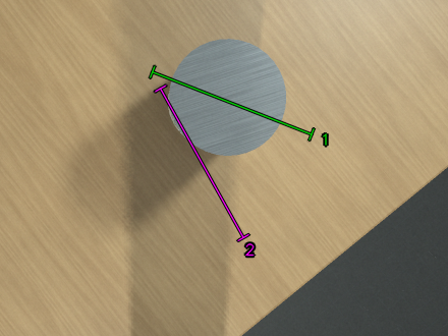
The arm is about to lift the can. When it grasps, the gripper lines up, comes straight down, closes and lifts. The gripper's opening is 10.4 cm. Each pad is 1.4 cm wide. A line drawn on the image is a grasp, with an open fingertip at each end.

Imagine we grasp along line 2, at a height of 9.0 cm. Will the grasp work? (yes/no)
no
